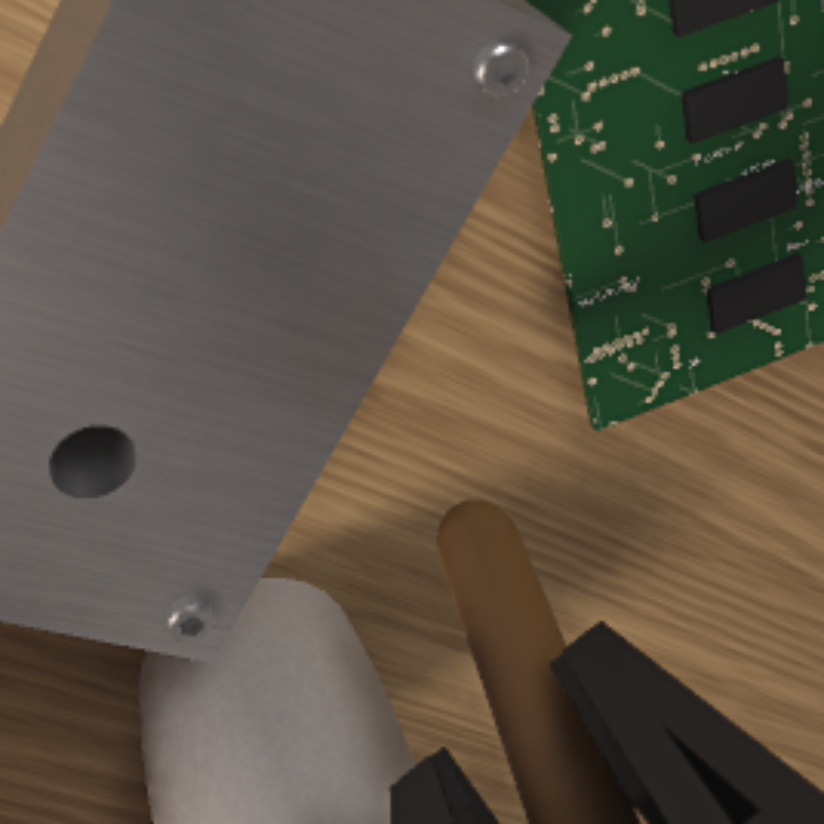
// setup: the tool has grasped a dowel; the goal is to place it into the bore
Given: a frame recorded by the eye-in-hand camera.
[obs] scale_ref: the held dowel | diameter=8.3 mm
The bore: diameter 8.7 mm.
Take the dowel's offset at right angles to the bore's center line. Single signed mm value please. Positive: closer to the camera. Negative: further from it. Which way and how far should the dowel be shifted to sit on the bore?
20.1
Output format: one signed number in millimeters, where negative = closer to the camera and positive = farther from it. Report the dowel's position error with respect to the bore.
20.1
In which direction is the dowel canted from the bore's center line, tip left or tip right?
right
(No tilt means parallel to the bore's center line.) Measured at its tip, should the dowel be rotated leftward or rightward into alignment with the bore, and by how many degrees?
Leftward, 8°
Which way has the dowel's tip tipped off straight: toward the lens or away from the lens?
Toward the lens, by 2°.
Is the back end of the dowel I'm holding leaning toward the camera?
No.
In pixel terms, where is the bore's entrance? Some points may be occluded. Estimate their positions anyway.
(93, 462)
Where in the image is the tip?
(466, 511)
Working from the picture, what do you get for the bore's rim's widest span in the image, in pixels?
90
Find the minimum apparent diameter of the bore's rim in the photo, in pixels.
70
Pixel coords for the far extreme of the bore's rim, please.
(107, 494)
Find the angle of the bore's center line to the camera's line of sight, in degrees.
42
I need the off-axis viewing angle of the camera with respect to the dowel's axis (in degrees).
51
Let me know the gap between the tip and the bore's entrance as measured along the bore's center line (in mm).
5.0
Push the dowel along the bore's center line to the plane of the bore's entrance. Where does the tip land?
(446, 476)
